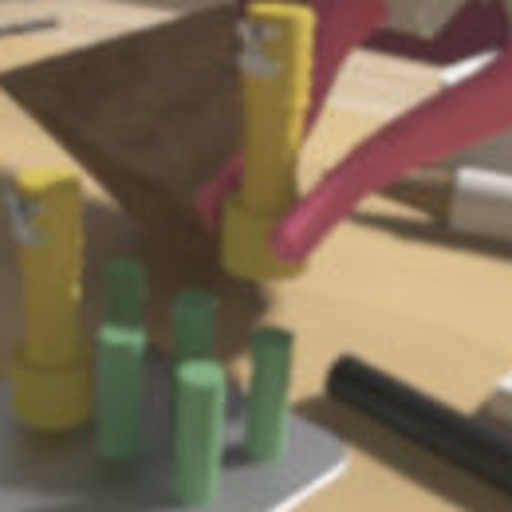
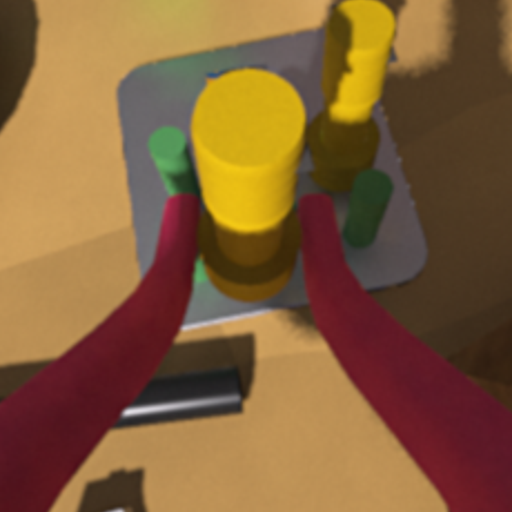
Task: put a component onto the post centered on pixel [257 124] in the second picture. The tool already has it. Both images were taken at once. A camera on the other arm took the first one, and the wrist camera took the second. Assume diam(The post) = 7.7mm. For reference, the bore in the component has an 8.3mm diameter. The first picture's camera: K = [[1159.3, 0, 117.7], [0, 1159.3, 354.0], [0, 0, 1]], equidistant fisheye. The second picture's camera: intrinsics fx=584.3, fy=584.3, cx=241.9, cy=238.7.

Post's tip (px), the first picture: (122, 332)
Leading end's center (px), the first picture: (265, 265)
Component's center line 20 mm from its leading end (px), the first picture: (271, 162)
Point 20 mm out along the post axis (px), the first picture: (124, 228)
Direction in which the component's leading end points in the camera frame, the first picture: [-0.01, 0.90, 0.43]
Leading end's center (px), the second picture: (249, 257)
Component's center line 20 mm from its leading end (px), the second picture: (249, 217)
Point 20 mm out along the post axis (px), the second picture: (251, 61)
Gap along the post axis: 6.0 mm
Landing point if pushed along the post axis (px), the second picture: (251, 267)
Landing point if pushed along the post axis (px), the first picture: (262, 294)
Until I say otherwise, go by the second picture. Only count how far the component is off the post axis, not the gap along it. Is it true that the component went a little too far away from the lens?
No
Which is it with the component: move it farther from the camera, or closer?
Move it farther from the camera, 30.6 mm.
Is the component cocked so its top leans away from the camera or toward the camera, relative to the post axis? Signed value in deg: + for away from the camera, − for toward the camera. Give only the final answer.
-3
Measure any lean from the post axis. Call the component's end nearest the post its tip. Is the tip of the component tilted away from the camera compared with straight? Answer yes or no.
yes
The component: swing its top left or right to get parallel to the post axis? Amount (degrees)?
3° left
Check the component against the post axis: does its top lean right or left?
Right
